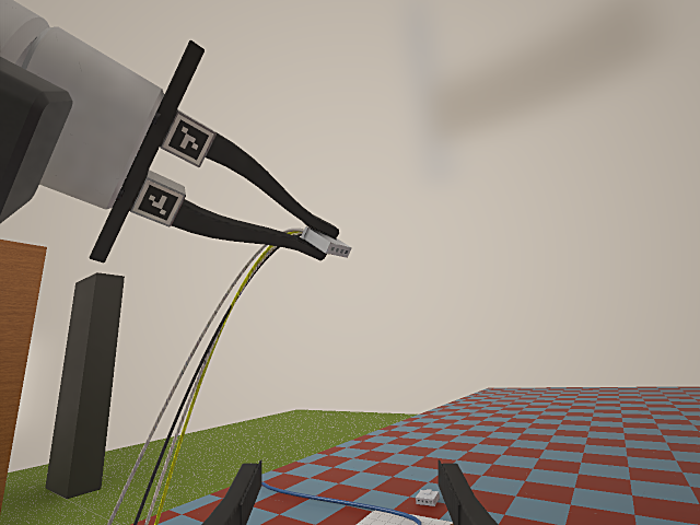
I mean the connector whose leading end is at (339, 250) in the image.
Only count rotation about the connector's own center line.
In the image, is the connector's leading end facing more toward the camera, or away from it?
Toward
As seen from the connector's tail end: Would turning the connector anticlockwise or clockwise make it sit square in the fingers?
Anticlockwise
